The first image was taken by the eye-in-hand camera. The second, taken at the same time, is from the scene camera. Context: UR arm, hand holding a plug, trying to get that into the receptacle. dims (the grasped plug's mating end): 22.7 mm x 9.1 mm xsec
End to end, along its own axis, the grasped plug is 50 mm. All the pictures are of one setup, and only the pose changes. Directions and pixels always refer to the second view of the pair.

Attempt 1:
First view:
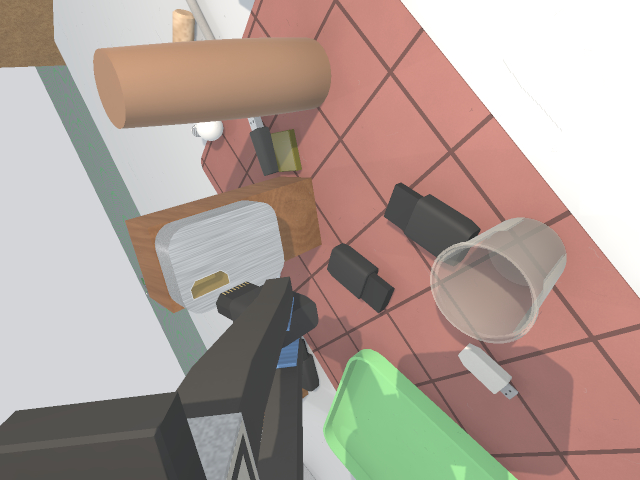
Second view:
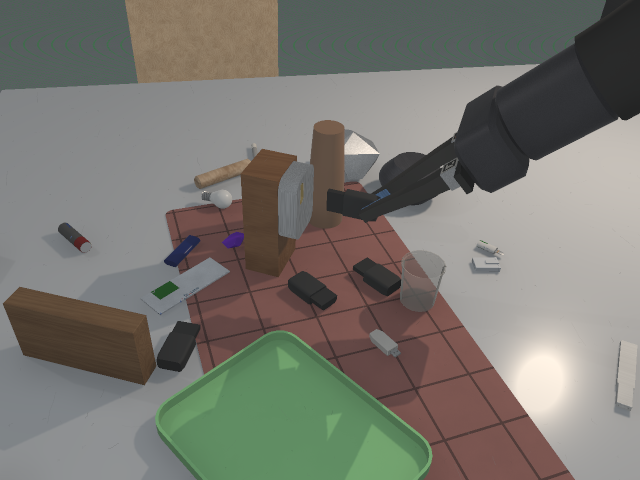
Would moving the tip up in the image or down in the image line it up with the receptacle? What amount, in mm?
0.0 mm
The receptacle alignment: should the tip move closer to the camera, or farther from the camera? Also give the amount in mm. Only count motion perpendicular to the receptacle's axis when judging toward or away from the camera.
0.0 mm

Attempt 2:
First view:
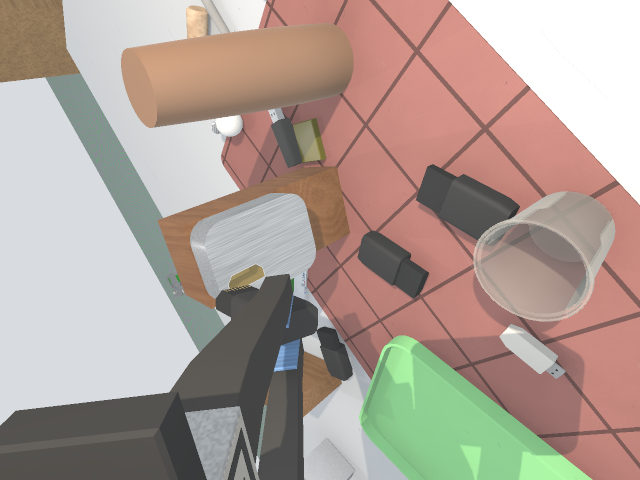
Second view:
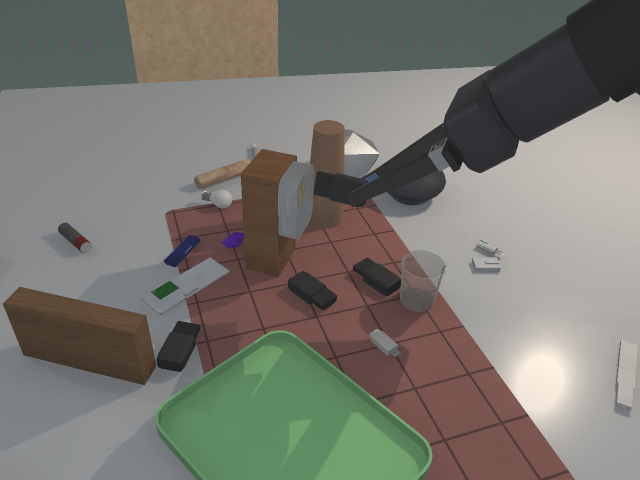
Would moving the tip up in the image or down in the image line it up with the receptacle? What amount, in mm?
13.2 mm down
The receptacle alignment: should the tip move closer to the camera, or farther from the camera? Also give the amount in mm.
8.9 mm farther

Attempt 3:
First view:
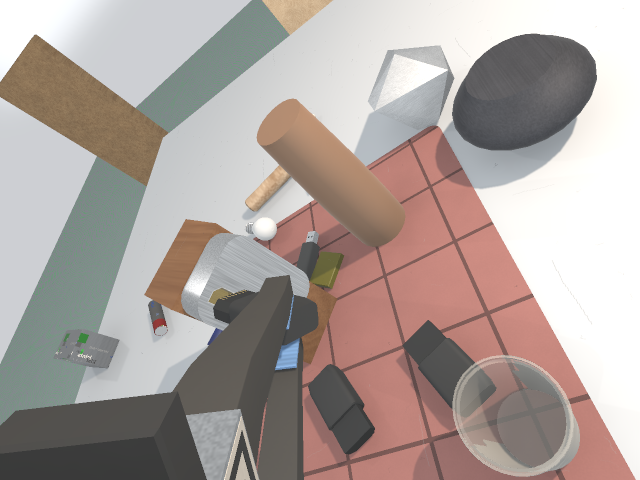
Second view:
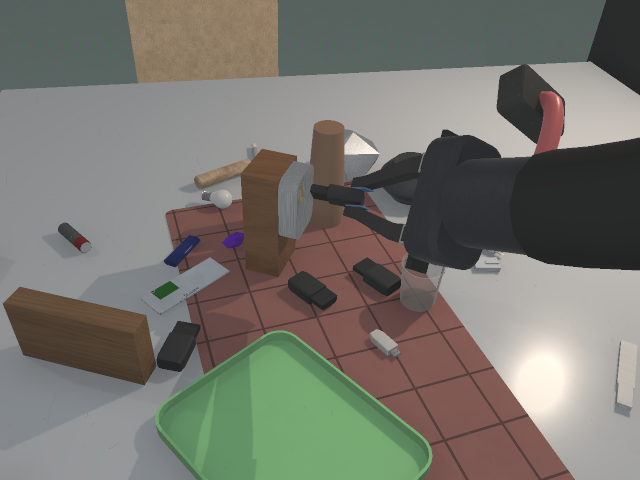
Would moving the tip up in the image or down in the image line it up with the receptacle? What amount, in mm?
4.3 mm down
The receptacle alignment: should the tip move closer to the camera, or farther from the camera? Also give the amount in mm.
3.4 mm farther
